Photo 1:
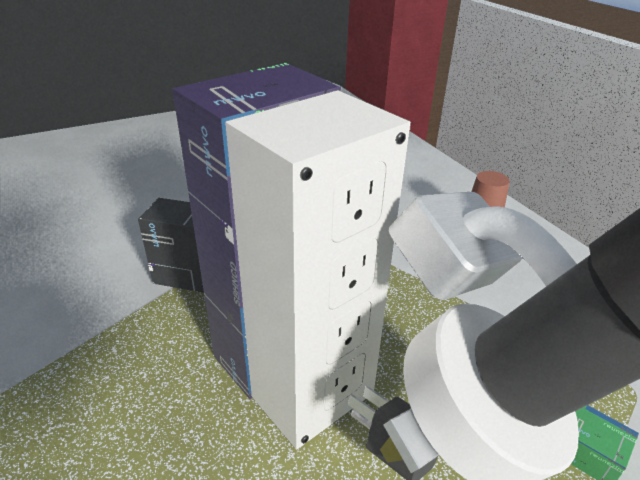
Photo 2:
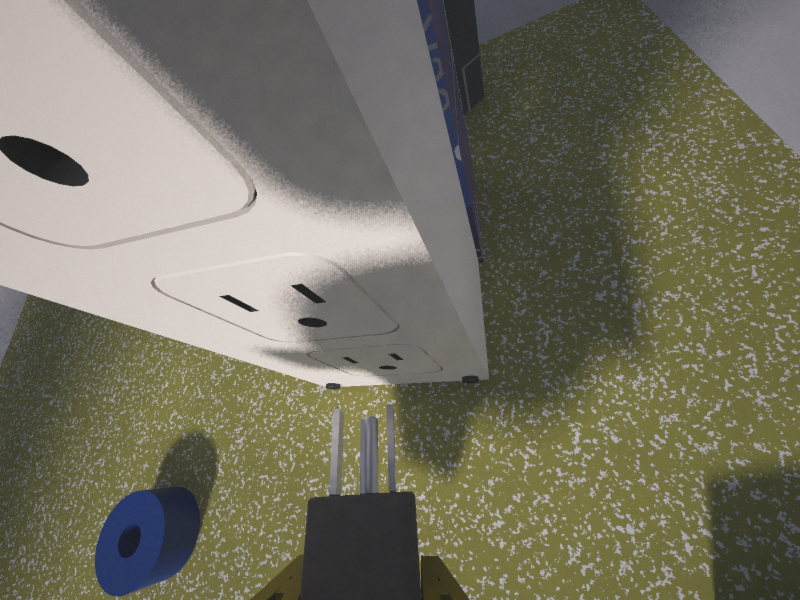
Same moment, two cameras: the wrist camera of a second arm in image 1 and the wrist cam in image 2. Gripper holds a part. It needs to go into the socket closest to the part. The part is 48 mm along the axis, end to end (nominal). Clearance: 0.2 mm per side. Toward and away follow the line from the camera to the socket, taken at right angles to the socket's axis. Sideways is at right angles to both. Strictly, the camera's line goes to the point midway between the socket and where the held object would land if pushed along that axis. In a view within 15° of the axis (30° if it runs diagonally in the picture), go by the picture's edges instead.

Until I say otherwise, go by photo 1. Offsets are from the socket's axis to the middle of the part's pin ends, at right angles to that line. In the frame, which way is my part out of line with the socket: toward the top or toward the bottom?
bottom

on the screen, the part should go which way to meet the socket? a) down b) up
b

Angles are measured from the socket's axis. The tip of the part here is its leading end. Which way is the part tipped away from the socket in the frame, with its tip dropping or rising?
dropping

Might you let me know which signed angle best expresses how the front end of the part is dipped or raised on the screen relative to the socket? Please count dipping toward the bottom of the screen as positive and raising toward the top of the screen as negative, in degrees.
+8°

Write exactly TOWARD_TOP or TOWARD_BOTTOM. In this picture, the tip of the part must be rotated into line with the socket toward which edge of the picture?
TOWARD_TOP

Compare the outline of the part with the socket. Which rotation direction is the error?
Clockwise
